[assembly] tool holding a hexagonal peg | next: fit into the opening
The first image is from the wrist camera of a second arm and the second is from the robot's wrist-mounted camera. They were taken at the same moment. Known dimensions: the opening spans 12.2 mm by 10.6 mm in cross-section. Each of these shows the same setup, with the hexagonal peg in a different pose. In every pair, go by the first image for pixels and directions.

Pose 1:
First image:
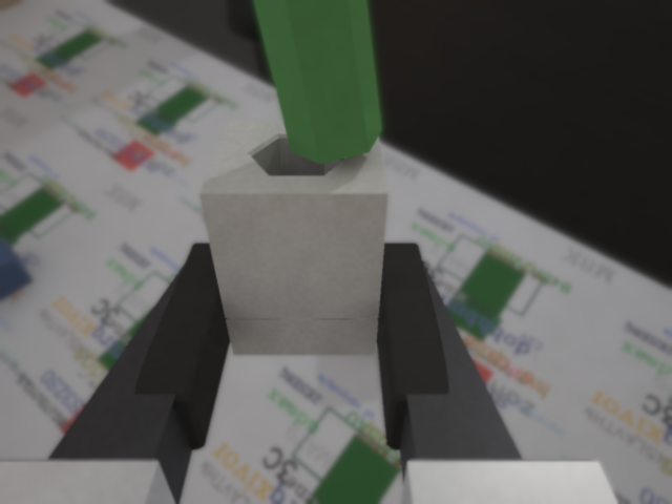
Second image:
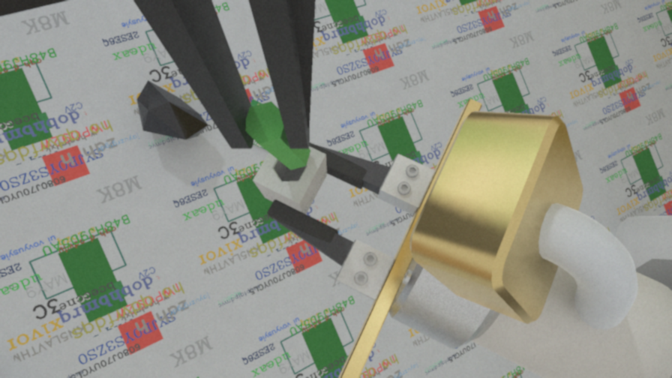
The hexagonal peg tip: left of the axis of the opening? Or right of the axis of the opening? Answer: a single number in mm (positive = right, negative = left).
4.8
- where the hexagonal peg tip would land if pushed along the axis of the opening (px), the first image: [336, 153]

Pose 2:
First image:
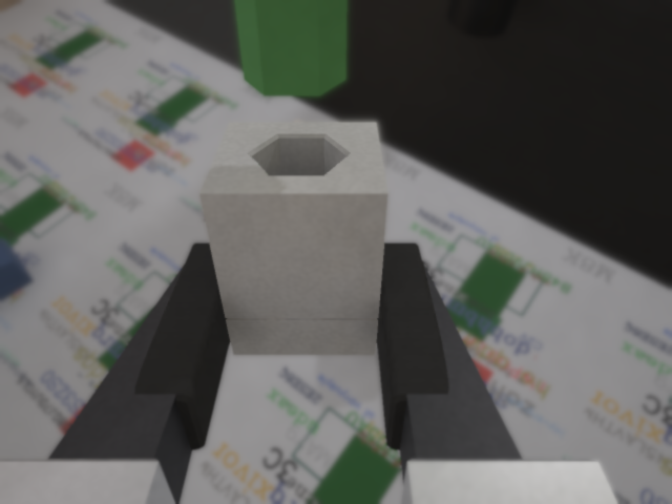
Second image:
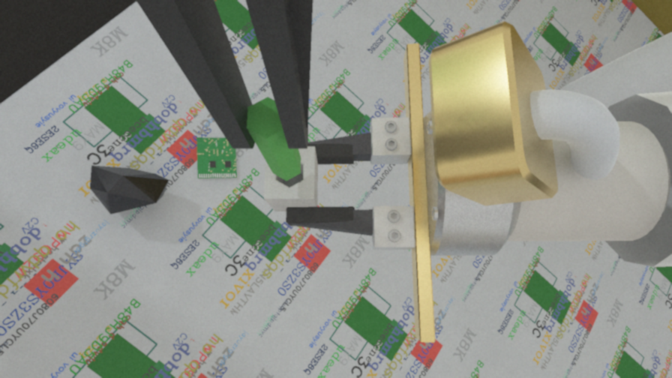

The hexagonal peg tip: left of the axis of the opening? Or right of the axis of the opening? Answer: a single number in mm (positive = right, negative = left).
0.0
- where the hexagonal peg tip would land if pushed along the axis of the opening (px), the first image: [298, 153]

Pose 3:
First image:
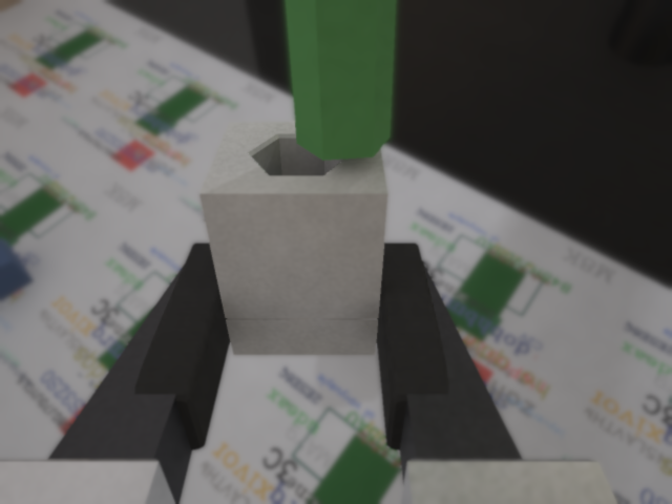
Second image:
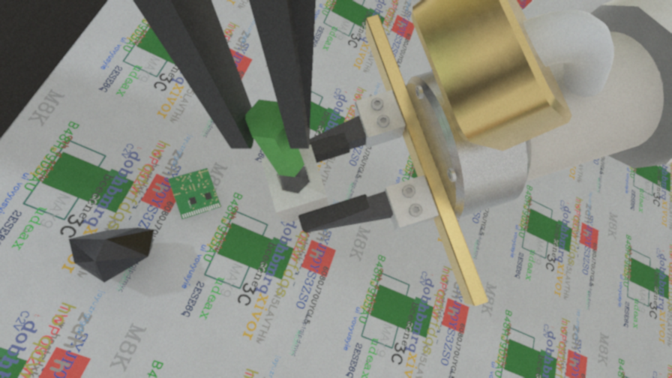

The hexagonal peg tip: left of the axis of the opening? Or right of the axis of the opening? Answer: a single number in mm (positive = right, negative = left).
5.7
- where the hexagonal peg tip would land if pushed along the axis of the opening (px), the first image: [343, 153]

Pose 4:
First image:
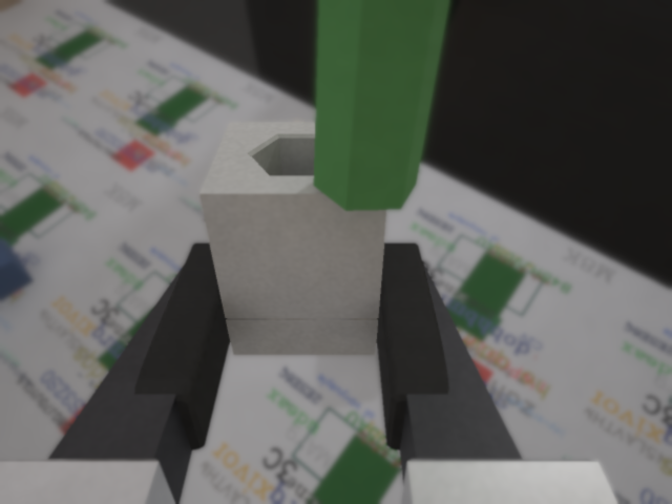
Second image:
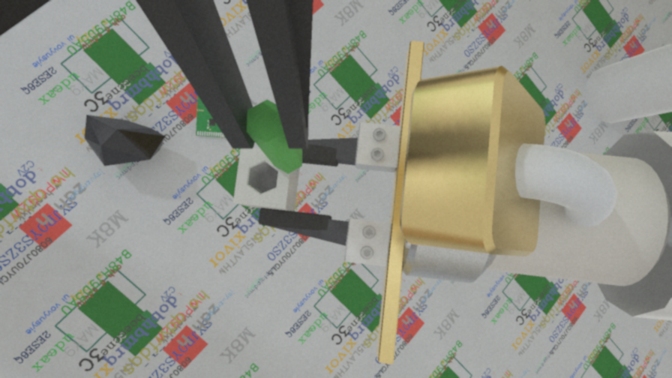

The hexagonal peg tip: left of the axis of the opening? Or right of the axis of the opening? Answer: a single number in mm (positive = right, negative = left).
8.0
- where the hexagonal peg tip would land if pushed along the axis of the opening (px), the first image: [365, 188]

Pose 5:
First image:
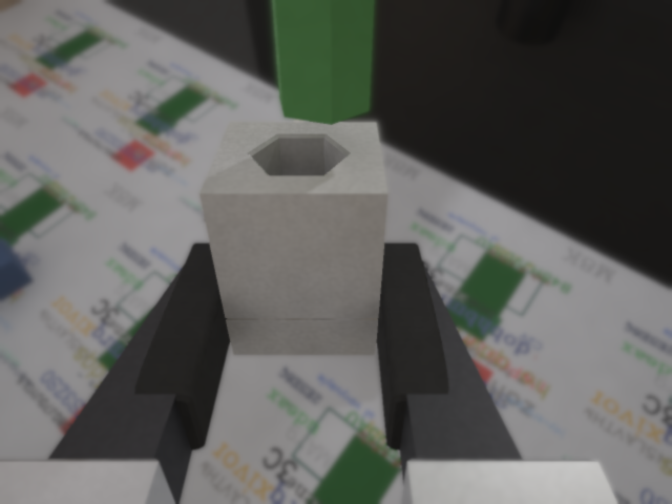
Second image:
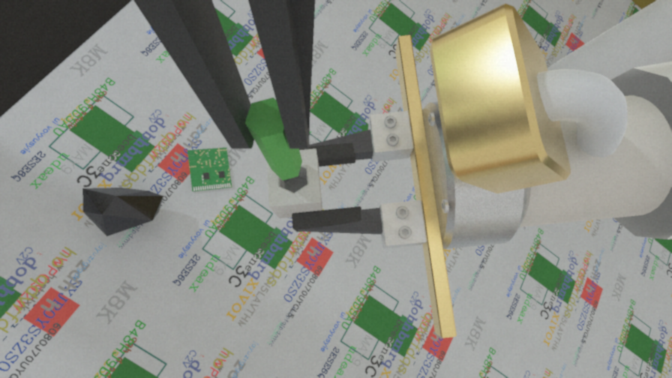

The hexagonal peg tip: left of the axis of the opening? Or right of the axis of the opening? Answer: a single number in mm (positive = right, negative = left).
3.2
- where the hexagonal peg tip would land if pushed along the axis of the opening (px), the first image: [323, 148]

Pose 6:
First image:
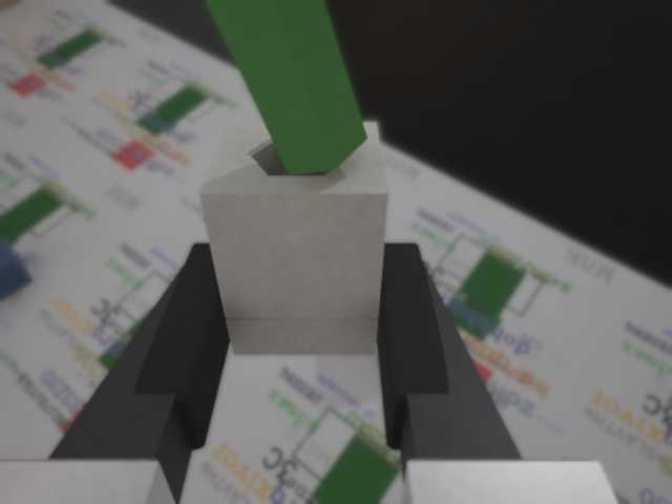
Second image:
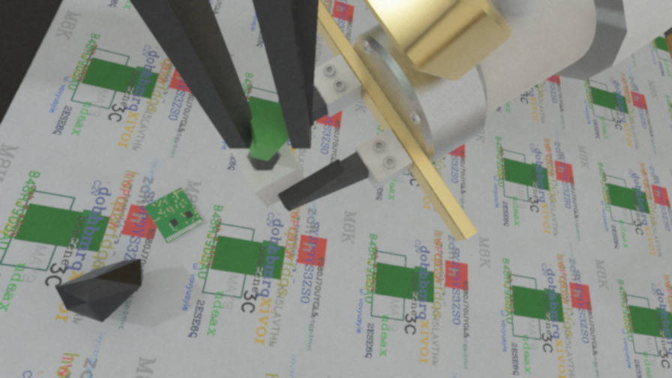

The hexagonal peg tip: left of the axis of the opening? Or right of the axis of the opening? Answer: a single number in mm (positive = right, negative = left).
2.9
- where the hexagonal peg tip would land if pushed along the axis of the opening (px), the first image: [322, 159]
